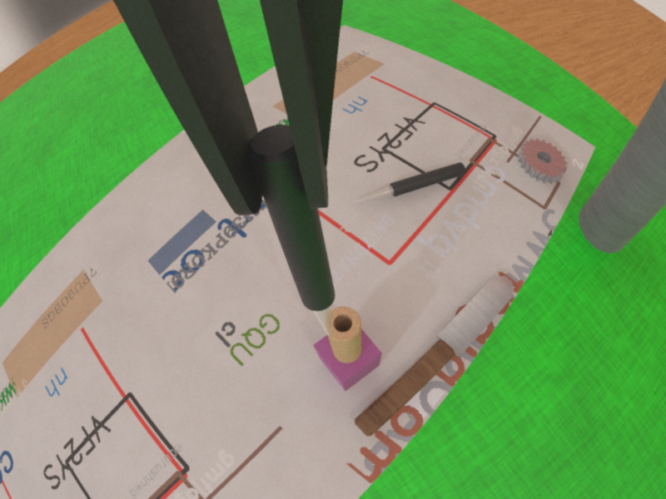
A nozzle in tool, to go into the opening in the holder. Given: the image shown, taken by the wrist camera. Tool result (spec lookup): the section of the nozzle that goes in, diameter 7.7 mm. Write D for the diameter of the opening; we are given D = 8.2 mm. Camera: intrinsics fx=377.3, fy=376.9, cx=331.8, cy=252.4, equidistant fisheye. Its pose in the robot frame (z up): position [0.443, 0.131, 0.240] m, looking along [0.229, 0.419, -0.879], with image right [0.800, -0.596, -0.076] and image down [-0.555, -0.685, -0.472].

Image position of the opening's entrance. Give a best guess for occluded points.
(342, 323)
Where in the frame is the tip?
(329, 334)
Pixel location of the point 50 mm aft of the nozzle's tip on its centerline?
(311, 271)
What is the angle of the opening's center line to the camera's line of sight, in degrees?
18°
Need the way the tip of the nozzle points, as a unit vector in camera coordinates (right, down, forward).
[0.10, 0.55, 0.83]
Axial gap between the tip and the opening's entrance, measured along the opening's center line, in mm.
7.1 mm
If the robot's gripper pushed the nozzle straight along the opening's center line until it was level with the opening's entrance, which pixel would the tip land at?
(330, 338)
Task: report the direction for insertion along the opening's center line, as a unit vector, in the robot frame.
[0.00, 0.00, -1.00]
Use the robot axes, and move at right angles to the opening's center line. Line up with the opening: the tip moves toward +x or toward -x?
+x
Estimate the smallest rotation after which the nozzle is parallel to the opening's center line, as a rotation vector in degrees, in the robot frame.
[5, -2, 0]
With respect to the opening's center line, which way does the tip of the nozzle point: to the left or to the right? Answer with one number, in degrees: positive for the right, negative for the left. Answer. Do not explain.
0
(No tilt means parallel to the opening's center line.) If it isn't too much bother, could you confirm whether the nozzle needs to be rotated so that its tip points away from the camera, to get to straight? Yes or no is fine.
Yes
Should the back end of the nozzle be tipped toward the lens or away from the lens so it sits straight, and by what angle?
Toward the lens, 6°
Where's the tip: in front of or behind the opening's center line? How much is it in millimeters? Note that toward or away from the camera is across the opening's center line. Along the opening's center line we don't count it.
in front, 5.6 mm
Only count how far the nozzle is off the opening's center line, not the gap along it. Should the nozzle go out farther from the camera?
Yes
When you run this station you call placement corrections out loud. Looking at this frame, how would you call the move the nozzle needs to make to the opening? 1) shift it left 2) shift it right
2
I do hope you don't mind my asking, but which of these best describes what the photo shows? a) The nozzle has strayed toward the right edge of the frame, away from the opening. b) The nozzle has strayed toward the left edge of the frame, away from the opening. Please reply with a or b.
b
